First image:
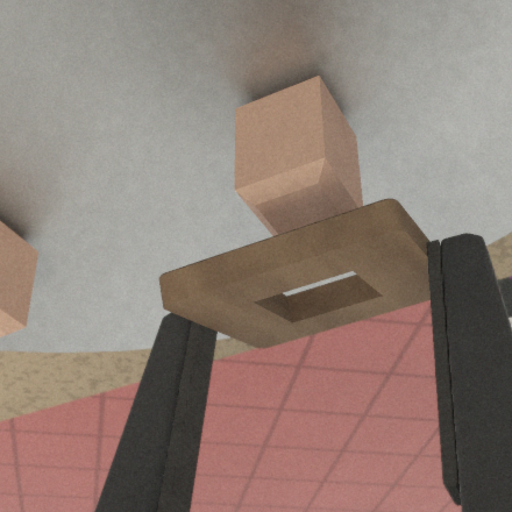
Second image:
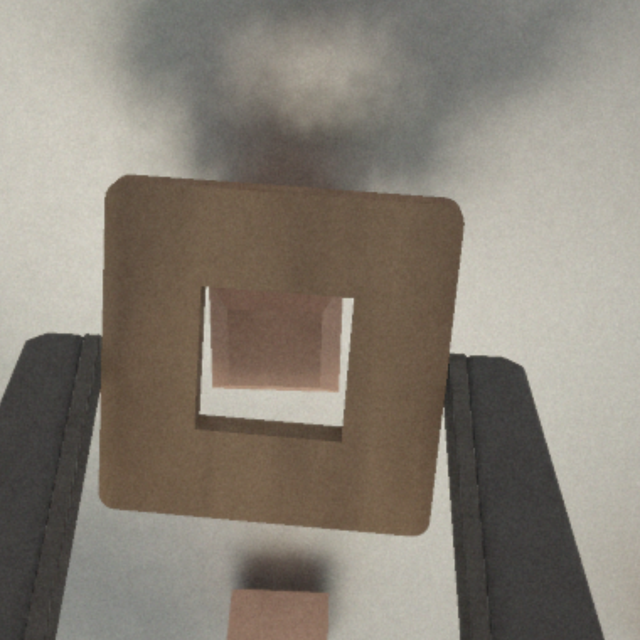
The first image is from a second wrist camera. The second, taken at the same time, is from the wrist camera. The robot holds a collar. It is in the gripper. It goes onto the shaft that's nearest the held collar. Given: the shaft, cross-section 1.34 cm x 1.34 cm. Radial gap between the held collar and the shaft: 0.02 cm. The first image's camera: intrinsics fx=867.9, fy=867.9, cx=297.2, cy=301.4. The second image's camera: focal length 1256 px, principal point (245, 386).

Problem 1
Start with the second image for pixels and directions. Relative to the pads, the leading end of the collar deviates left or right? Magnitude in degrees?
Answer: right, 3°
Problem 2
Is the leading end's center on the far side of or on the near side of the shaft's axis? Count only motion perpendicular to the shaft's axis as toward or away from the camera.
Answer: near side
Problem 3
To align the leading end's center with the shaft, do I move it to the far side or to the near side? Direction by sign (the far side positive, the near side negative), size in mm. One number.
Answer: 4
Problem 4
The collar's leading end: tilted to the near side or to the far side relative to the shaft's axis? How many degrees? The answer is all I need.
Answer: far side, 18°
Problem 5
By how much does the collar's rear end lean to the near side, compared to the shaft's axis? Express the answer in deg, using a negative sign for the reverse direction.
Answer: 18
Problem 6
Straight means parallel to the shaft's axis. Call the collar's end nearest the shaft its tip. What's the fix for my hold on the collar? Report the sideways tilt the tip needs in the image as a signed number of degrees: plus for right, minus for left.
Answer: -3°
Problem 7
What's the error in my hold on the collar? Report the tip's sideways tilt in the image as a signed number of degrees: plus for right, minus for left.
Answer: 3°
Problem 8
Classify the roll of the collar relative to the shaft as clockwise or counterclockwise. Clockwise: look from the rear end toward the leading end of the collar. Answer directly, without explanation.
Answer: clockwise
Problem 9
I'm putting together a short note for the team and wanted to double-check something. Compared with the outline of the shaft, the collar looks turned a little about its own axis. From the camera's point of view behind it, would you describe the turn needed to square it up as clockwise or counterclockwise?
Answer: Counterclockwise
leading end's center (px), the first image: (314, 270)
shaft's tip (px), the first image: (301, 214)
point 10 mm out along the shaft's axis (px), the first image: (304, 273)
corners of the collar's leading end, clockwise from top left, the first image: (153, 275), (394, 194), (450, 265), (256, 324)
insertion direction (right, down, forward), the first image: [-0.03, -0.83, 0.56]
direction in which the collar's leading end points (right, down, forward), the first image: [-0.19, -0.93, 0.30]
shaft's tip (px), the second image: (274, 349)
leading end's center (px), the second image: (275, 352)
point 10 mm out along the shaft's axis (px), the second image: (269, 410)
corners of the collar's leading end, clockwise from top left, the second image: (114, 172), (463, 198), (426, 519), (106, 490)
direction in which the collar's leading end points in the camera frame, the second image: [0.09, -0.32, 0.94]
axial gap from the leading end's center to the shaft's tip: 6 mm
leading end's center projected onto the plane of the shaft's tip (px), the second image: (278, 314)
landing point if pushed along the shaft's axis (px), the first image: (312, 233)
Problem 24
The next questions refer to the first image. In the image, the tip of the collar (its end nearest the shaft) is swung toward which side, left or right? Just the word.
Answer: left
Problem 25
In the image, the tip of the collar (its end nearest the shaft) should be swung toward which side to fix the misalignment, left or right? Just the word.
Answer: right
